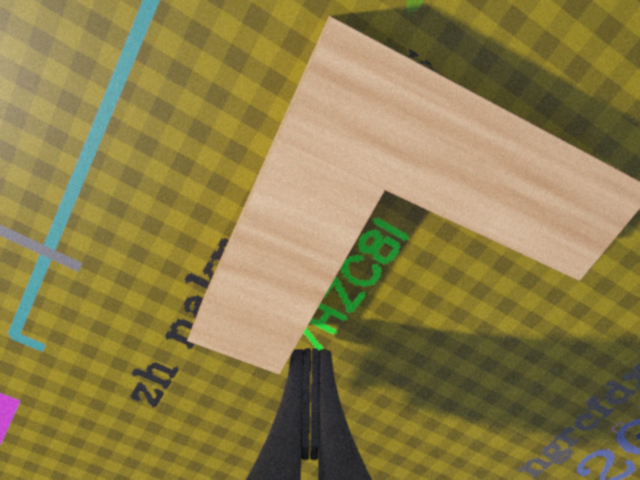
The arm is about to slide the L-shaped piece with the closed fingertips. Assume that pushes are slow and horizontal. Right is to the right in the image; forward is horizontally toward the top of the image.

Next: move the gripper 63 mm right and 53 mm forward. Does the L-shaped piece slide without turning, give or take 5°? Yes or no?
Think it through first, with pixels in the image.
The push goes from (311, 355) to (565, 182).
In the image, it goes mostly right.
The center of mass is at (379, 195).
The push's line passes below the center of mass.
Pushing right, below the center of mass, turns it counterclockwise.
Answer: No

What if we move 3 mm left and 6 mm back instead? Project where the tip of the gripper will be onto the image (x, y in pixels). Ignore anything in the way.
(301, 372)

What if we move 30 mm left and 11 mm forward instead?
(206, 325)
